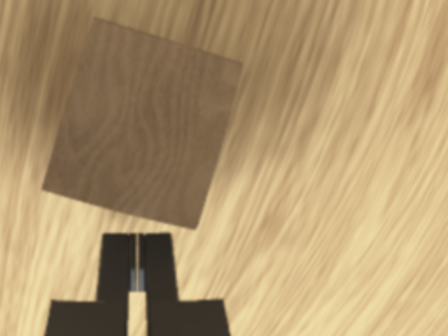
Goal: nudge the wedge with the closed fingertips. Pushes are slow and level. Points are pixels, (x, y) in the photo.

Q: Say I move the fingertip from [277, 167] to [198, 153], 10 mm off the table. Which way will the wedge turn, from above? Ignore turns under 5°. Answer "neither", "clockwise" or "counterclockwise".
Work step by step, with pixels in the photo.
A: In the photo, it goes mostly left.
The center of mass is at [138, 138].
The push's line passes through the center of mass.
Pushing left, through the center of mass, slides it with almost no turn.
Answer: neither
